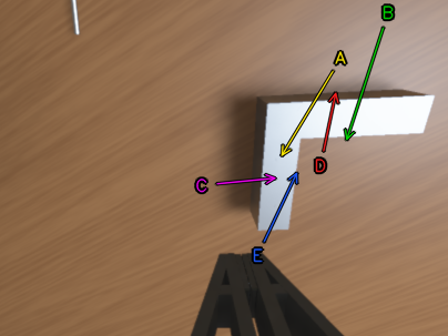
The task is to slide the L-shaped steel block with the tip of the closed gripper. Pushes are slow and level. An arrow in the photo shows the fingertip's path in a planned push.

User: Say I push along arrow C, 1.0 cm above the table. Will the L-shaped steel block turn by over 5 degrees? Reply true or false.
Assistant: true
